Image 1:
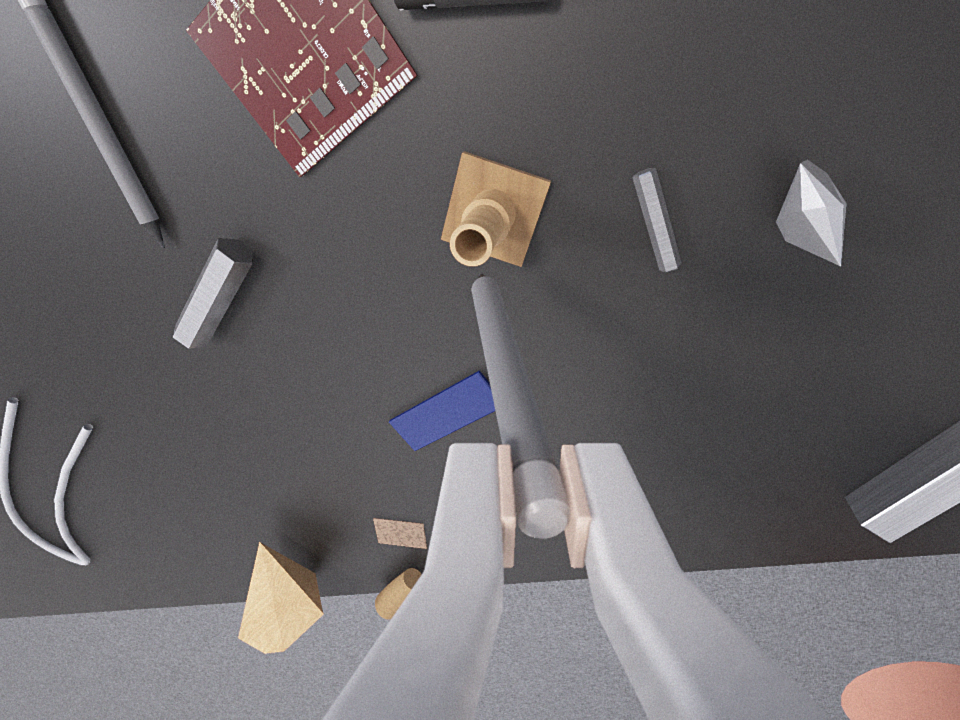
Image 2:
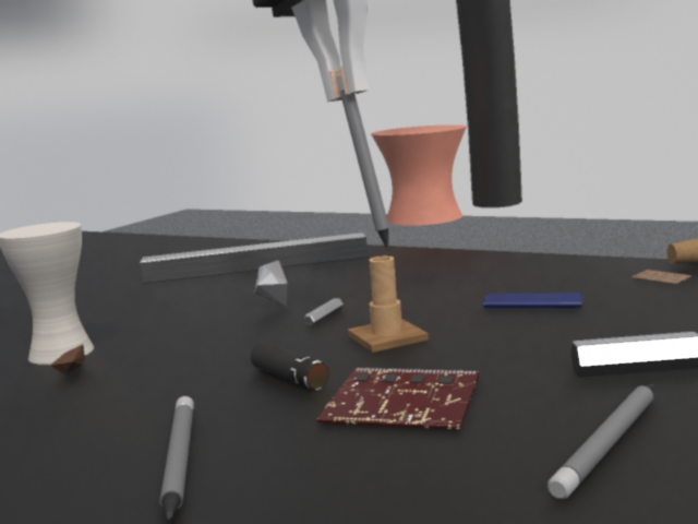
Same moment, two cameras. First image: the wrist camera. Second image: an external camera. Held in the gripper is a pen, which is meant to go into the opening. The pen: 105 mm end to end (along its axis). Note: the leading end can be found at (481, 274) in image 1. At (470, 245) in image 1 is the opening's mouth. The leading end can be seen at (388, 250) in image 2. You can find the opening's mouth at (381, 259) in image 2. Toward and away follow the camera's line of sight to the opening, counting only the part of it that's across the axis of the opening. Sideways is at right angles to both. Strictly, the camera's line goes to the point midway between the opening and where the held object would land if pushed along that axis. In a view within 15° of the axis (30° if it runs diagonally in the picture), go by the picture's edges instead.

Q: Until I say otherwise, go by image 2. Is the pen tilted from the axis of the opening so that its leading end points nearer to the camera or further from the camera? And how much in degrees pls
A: Nearer, 12°
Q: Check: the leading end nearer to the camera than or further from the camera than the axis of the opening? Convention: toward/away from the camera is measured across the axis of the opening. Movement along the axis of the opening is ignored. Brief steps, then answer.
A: Image 2: leading end at (388, 250), opening at (381, 259)
Image 1: leading end at (481, 274), opening at (470, 245)
Let g be the gap along the axis, d the offset away from image 2's camera, and s the offset to the right in image 2
s ≈ 4.2 mm
In image 2 it looks 4.4 mm out along the axis: 0.97 g + 0.23 d = 4.4
In image 1 it looks 8.0 mm across the axis (right is positive): 0.99 d - 0.12 s = 8.0
Solving: g = 2.5 mm, d = 8.6 mm
Answer: Further
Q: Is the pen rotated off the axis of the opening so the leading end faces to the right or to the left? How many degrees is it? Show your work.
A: Leading end at (388, 250)
50 mm back along its center line: (366, 167)
If it were straight, that would be at (381, 164)
The difference has a component of 15.6 px to the left
At about 1.75 px/mm, that's 15.6 / 1.75 = 8.9 mm
Its tail end leans asin(8.9 / 50) = 10° that way, so its leading end points to the right
Answer: Right, 10°
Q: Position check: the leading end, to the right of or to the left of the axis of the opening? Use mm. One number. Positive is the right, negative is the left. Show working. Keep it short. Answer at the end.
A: Leading end at (388, 250), opening at (381, 259)
Gap along the axis ≈ 2.5 mm
Pushed straight in, it lands at (388, 255)
Its miss has a component of 7.3 px to the right
Scale that way ≈ 1.74 px/mm
Offset = 7.3 / 1.74 = 4.2 mm
Answer: 4.2
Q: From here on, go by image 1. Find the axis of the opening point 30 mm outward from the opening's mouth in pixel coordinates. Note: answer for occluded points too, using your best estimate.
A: (448, 278)
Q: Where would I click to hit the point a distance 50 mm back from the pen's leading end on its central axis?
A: (500, 347)
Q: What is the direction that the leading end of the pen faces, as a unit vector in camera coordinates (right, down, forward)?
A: [-0.09, -0.50, 0.86]
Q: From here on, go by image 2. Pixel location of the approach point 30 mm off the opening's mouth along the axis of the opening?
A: (377, 207)
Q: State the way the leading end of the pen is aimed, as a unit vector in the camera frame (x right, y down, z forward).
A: [0.25, 0.97, 0.01]
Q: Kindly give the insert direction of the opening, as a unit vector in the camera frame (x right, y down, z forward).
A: [0.08, 0.97, 0.23]
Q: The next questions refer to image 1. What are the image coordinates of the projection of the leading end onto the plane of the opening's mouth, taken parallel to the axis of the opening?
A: (482, 271)
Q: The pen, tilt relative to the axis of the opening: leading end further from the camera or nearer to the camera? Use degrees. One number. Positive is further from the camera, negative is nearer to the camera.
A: 8
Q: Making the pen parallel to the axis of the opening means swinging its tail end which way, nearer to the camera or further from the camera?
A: Further
